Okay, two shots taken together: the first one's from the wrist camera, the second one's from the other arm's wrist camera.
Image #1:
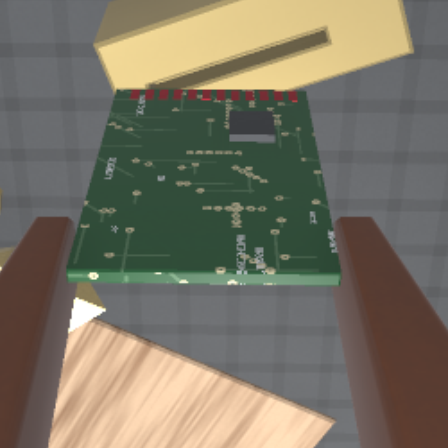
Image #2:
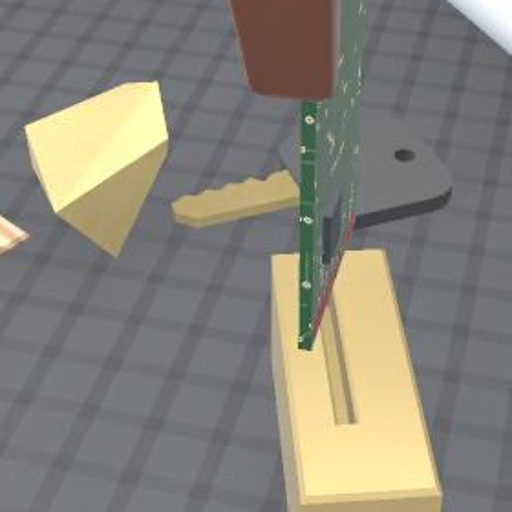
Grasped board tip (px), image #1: (211,94)
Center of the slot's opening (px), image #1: (237,64)
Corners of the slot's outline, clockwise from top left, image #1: (148,86), (324,29), (328,42), (153,99)
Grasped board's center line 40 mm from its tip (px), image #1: (204,244)
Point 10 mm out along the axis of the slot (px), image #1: (238,90)
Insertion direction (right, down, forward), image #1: [0.02, -0.52, 0.85]
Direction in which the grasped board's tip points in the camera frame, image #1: [0.02, -0.52, 0.85]
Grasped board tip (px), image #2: (328,281)
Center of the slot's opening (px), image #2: (334,343)
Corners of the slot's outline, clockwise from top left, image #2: (314,274), (330,274), (356,421), (338,422)
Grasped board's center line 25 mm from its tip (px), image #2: (333,121)
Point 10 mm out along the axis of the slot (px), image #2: (336,285)
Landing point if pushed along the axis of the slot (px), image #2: (327,321)
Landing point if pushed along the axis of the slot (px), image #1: (211,75)
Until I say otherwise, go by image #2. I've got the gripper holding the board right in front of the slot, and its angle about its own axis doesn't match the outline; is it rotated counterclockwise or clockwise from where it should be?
It's rotated 19.2° clockwise from where it should be.
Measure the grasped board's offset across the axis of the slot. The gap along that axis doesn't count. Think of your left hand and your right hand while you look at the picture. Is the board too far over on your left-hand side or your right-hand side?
It's too far over on the left-hand side.
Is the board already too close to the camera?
No
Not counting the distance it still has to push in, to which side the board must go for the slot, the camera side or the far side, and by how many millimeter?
To the camera side, 4 mm.
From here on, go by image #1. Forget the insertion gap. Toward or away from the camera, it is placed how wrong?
Too far away from the camera
